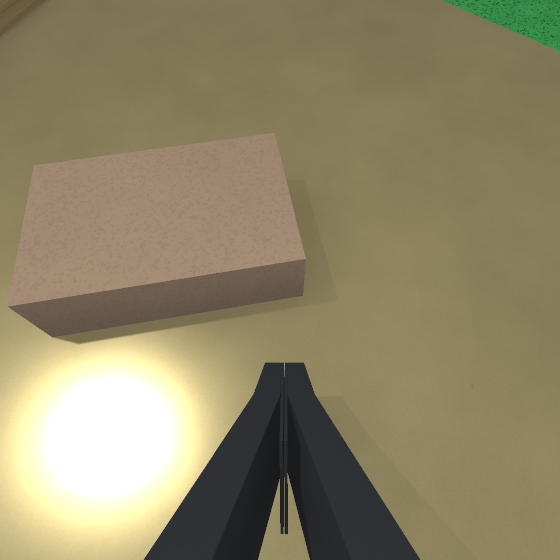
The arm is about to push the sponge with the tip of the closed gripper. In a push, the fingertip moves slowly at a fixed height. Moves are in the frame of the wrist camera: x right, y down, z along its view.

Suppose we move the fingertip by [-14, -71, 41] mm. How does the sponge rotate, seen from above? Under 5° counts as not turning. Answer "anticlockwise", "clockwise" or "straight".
anticlockwise
